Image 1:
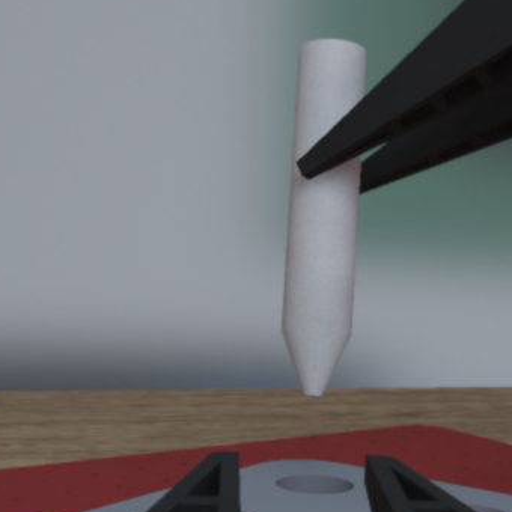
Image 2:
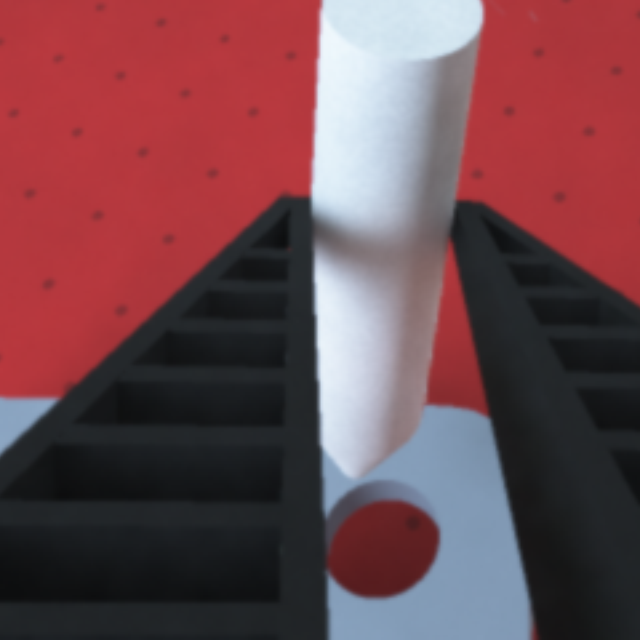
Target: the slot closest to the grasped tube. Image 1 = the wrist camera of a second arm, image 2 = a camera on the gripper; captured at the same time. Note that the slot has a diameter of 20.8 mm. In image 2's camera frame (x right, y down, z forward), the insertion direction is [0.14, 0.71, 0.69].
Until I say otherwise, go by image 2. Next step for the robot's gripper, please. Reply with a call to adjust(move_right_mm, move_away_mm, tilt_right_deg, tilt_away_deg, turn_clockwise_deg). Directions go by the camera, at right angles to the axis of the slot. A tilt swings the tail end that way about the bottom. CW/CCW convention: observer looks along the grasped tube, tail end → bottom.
adjust(0.0, -1.6, -13, -1, 0)
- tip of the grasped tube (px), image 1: (312, 396)
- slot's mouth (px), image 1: (314, 484)
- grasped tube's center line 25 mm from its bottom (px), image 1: (318, 302)
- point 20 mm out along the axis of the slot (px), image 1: (318, 409)
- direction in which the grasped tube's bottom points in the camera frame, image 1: [-0.06, 0.98, -0.17]
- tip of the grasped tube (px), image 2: (356, 465)
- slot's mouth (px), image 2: (380, 537)
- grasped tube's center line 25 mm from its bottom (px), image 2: (365, 371)
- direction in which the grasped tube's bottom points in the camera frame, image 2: [-0.08, 0.78, 0.62]
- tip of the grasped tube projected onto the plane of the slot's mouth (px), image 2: (377, 529)
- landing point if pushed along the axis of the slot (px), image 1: (308, 483)

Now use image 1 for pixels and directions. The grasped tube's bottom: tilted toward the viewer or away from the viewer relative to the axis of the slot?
toward

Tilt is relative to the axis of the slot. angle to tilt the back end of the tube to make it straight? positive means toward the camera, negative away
+13°
